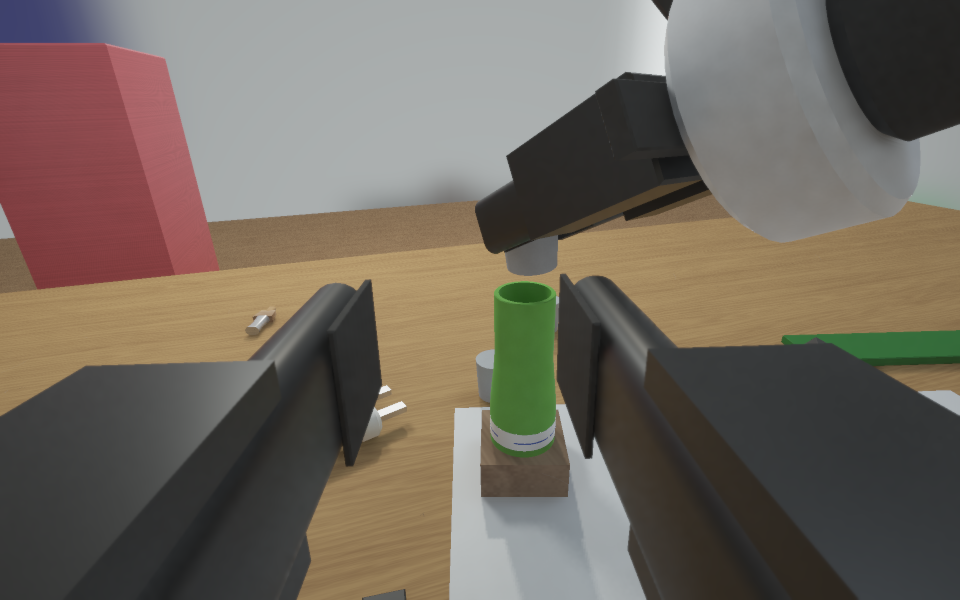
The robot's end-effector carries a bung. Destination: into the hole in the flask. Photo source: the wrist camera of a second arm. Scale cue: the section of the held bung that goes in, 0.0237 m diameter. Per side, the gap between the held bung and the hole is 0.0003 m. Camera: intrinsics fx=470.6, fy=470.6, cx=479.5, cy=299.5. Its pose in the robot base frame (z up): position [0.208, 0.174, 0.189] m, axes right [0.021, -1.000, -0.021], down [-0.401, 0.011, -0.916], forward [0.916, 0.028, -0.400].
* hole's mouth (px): (524, 292)
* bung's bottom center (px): (532, 265)
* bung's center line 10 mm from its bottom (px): (530, 243)
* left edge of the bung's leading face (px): (507, 266)
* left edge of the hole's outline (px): (498, 291)
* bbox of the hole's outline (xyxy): [498, 282, 551, 302]
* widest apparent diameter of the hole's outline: 53 px
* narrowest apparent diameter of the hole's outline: 20 px
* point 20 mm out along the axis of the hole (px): (525, 250)

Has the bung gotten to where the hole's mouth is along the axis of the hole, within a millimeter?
no
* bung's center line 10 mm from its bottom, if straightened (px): (532, 243)
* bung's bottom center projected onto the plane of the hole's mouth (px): (531, 294)

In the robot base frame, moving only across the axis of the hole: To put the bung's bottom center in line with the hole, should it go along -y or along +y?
+y

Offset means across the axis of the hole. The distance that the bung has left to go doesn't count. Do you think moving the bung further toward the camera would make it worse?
Yes

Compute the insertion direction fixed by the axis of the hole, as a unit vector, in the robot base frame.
[0.00, 0.00, -1.00]

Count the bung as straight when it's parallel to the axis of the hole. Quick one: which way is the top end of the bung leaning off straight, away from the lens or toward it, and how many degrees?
Toward the lens, 4°

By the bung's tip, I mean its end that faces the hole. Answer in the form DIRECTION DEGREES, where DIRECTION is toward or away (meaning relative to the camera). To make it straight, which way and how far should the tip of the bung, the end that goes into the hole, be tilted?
toward 4

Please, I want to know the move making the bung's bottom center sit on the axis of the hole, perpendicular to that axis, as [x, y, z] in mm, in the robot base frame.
[3.0, 2.7, 0.0]

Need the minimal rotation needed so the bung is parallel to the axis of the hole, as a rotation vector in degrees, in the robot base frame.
[5, 4, 0]

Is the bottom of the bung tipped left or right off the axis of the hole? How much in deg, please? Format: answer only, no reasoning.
right, 5°

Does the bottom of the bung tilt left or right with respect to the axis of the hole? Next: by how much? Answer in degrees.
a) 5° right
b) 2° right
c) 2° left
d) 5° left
a
